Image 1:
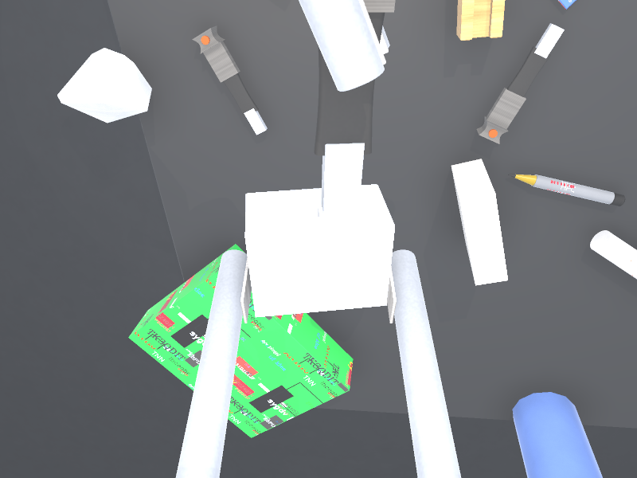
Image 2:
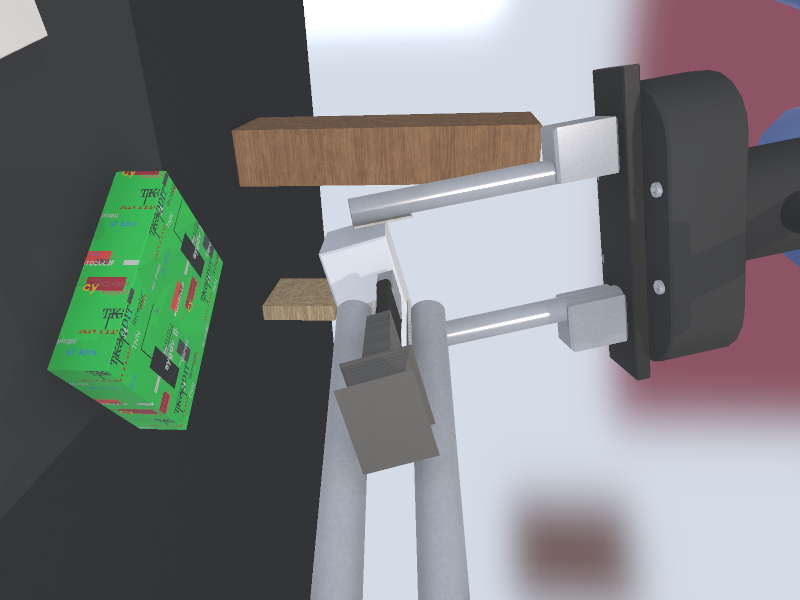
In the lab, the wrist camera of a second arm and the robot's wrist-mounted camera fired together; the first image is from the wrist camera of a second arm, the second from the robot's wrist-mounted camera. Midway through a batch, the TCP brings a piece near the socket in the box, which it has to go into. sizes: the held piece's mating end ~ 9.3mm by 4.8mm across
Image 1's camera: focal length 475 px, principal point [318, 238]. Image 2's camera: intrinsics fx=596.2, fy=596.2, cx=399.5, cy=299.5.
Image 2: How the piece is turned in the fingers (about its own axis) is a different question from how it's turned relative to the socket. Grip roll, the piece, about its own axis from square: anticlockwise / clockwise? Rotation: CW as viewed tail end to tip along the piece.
Anticlockwise
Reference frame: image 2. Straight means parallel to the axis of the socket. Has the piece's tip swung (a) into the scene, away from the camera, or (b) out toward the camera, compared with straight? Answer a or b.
a
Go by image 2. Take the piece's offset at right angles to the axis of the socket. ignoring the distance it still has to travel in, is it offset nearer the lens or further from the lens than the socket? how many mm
nearer the lens, 11.5 mm
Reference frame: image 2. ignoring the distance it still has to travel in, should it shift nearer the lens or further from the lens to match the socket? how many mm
further from the lens, 11.5 mm
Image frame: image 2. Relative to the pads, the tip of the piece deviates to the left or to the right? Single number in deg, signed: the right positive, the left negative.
0
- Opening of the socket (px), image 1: [299, 212]
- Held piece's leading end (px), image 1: [339, 209]
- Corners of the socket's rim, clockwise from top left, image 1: [280, 207], [317, 204], [320, 216], [281, 219]
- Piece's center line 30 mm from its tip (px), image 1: [345, 98]
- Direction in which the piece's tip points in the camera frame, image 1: [-0.02, 0.80, 0.59]
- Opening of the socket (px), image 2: [380, 315]
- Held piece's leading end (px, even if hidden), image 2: [389, 285]
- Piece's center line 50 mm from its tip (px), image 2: [388, 347]
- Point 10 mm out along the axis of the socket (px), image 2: [380, 327]
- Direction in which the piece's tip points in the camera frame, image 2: [-0.01, -0.31, 0.95]
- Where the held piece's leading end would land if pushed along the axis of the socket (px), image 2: [389, 281]
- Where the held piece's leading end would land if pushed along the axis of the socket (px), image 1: [339, 221]
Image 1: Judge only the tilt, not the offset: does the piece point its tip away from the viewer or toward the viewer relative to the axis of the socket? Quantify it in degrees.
0°
